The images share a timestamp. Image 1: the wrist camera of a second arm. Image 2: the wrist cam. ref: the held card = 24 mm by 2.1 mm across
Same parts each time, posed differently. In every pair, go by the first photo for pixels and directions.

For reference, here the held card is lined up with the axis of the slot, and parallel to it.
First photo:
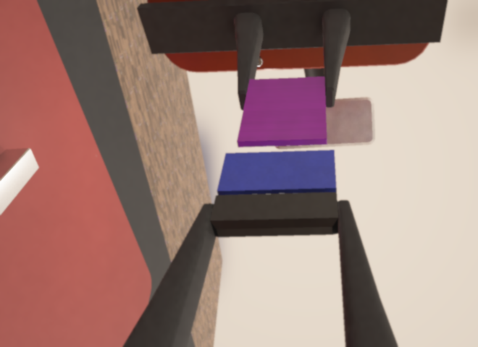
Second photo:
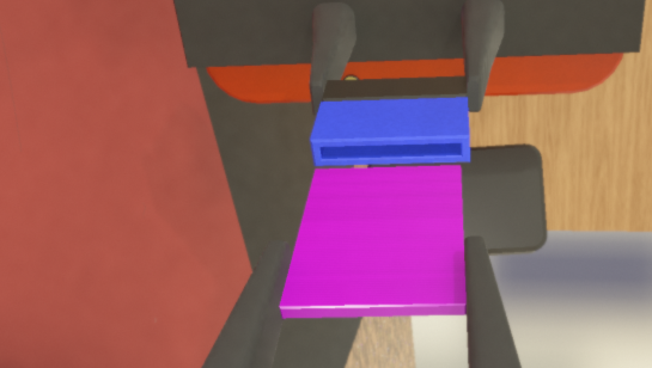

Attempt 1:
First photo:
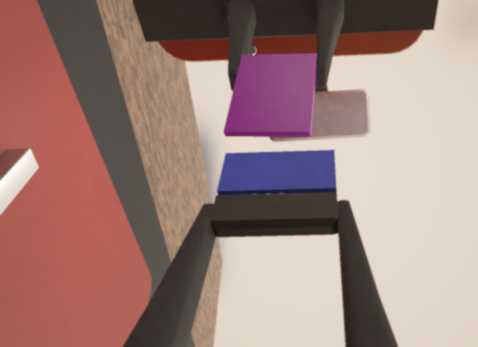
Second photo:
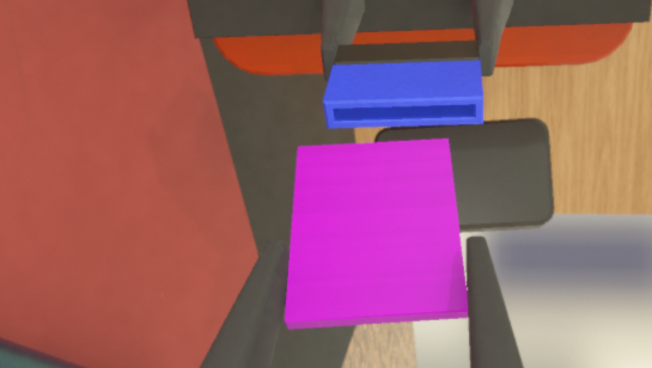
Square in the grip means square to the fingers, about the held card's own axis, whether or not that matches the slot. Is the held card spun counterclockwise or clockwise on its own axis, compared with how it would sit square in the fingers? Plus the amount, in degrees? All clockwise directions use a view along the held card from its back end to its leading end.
2.1° clockwise
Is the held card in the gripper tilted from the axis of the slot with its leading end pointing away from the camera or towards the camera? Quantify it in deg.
13.0° away
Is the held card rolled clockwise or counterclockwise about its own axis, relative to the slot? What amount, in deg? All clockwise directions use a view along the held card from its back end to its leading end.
1.7° clockwise
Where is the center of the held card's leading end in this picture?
(266, 134)
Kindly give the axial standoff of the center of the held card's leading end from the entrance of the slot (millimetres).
10.0

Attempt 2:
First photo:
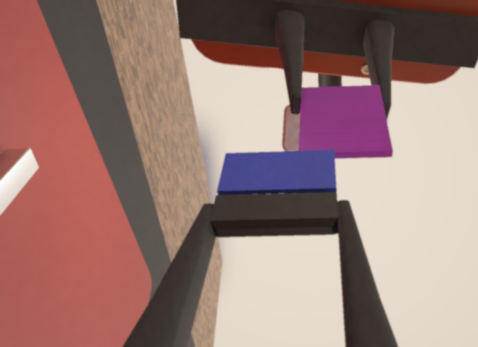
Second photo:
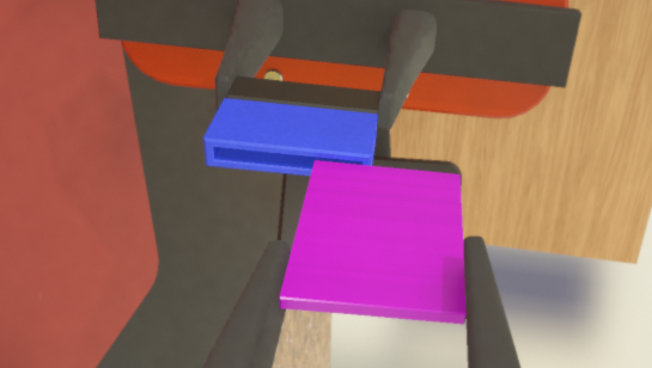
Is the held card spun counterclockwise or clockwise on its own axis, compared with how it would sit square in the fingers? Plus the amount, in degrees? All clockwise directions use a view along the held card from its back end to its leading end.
8.8° clockwise
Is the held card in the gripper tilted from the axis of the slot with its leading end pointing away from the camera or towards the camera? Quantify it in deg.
0.2° towards
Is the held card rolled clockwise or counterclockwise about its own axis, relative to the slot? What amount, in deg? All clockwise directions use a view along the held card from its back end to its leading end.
0.0°
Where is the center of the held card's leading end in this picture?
(345, 155)
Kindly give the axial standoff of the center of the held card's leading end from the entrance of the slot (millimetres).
0.4

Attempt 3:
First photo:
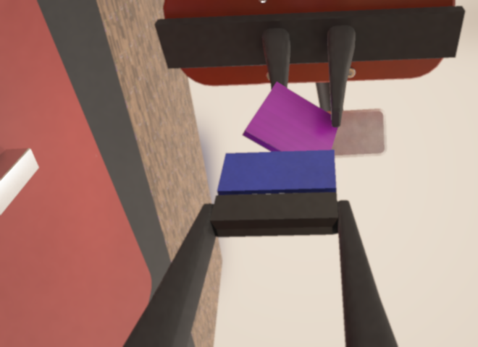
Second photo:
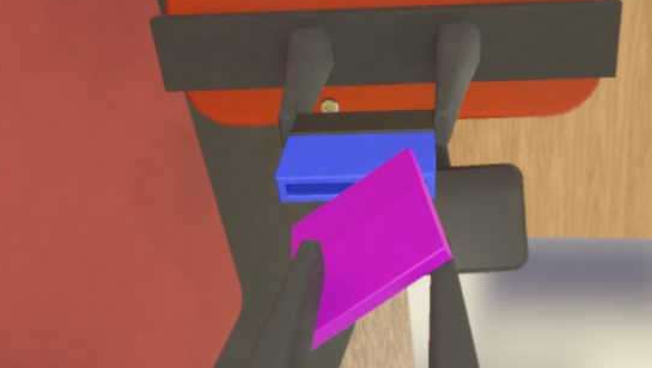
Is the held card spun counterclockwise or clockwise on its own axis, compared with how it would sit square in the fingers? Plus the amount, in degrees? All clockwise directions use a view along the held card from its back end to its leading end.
31.3° counterclockwise
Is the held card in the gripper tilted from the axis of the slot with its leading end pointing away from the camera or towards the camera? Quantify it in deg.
6.6° towards
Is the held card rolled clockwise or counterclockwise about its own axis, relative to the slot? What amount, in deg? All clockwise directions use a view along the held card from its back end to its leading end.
30.5° counterclockwise
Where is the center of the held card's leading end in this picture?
(282, 155)
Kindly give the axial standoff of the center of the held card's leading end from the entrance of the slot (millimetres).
3.5

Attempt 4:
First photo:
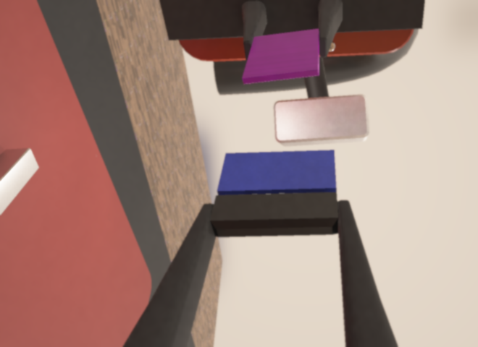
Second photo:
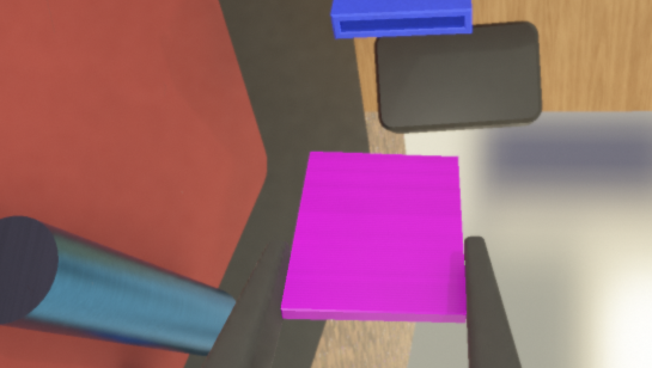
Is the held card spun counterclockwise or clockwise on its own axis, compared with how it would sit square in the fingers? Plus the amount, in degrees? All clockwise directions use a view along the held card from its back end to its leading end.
5.0° clockwise
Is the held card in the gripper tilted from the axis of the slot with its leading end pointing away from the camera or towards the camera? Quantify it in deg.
2.2° towards
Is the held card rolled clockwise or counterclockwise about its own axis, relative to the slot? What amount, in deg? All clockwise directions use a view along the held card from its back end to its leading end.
5.3° clockwise
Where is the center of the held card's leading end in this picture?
(280, 77)
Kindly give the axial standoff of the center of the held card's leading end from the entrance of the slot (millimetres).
35.2

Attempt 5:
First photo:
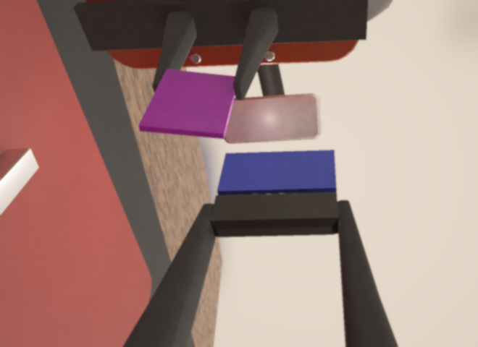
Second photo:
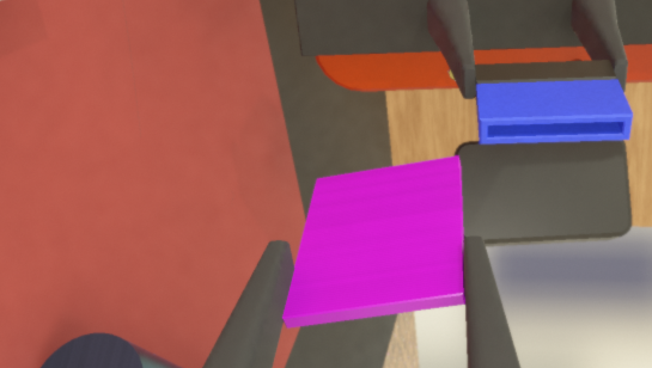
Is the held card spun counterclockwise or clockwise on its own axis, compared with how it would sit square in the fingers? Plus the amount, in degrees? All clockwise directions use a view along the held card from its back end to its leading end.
9.2° counterclockwise
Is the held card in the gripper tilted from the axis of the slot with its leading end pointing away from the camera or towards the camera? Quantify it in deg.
0.0°
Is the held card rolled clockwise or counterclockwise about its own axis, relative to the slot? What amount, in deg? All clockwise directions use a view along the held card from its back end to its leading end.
9.2° counterclockwise
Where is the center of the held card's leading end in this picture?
(181, 132)
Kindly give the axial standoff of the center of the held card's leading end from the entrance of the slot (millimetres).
14.2
